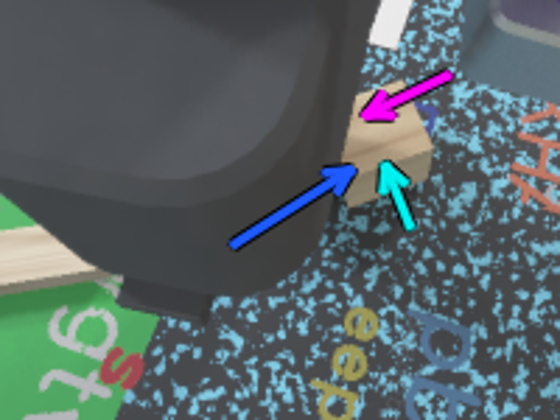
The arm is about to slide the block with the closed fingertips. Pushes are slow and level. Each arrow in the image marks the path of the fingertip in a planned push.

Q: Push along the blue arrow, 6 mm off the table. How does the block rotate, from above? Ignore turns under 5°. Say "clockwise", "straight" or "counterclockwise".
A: straight
